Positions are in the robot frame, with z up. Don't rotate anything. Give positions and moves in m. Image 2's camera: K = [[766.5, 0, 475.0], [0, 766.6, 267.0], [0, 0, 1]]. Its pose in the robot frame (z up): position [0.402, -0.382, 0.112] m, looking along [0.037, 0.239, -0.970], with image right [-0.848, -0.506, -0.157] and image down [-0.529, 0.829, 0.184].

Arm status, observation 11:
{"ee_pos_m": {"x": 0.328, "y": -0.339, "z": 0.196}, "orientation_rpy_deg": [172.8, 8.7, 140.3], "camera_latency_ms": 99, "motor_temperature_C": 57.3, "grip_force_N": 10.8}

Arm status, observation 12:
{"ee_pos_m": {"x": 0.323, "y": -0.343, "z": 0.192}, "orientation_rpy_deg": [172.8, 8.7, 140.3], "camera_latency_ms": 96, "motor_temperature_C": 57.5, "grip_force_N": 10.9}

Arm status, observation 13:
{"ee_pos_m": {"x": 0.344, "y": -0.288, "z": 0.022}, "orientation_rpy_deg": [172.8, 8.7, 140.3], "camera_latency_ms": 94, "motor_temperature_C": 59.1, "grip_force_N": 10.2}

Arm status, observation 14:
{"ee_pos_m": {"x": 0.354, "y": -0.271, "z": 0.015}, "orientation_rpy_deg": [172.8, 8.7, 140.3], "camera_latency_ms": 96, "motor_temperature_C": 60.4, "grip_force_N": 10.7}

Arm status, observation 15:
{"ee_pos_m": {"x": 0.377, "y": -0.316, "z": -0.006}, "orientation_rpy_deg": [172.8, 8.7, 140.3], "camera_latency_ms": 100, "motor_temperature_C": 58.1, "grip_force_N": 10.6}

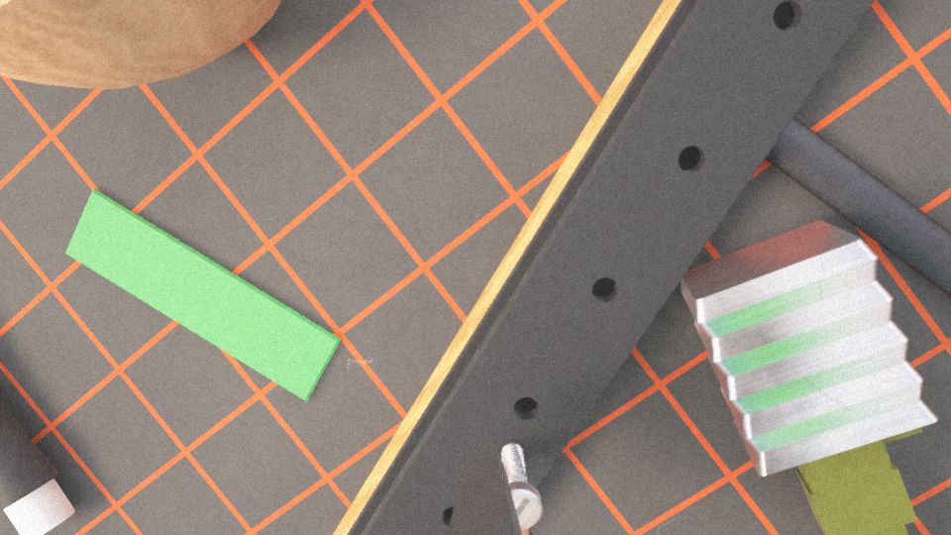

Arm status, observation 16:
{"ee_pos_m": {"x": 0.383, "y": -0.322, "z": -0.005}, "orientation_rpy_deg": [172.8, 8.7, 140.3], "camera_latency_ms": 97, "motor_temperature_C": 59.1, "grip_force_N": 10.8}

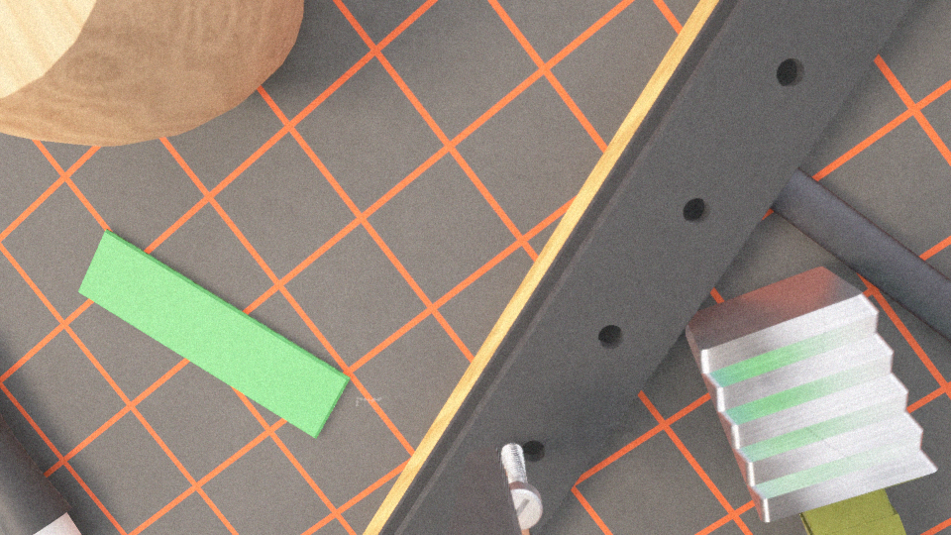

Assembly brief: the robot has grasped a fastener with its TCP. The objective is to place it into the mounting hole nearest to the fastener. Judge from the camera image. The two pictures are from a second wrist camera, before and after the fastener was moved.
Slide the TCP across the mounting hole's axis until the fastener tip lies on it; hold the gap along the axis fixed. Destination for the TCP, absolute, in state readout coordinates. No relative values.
{"x": 0.380, "y": -0.324, "z": -0.006}
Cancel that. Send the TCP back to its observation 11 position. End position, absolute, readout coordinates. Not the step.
{"x": 0.328, "y": -0.339, "z": 0.196}
